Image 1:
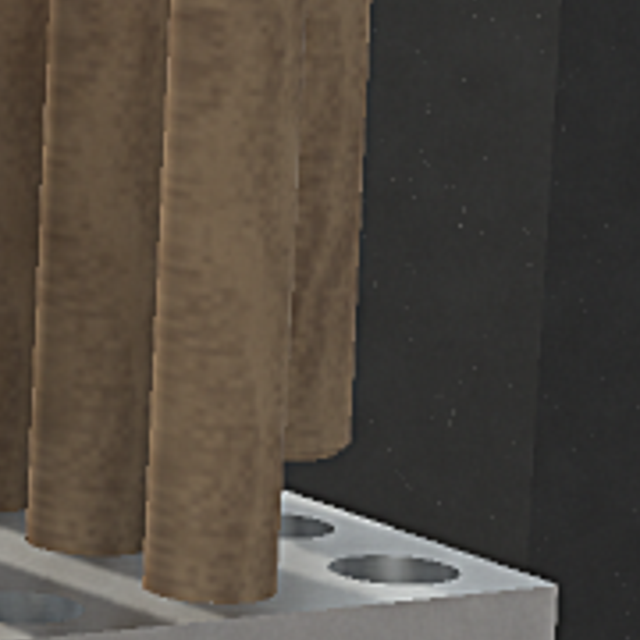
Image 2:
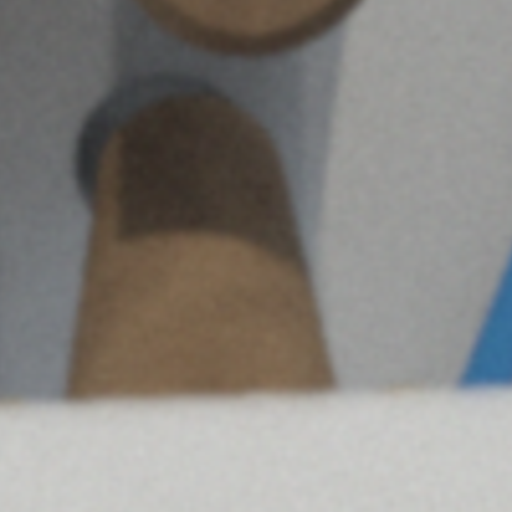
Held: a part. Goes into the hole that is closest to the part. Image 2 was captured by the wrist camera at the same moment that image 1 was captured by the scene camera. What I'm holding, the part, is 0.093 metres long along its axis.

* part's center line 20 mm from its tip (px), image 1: (294, 273)
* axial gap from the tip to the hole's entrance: 8.6 mm
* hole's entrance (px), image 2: (165, 164)

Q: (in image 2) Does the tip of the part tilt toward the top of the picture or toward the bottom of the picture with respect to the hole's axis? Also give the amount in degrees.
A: 0.8° up
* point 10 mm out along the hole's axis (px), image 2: (168, 187)
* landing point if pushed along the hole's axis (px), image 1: (283, 524)
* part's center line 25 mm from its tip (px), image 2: (194, 261)
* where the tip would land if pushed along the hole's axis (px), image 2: (187, 165)
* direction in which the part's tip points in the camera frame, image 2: [0.01, -0.33, 0.94]
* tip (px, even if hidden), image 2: (191, 185)

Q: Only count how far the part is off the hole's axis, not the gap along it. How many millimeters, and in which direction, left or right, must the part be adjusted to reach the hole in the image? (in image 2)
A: 1.8 mm, left
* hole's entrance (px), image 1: (270, 525)
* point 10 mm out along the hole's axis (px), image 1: (275, 437)
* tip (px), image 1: (286, 449)
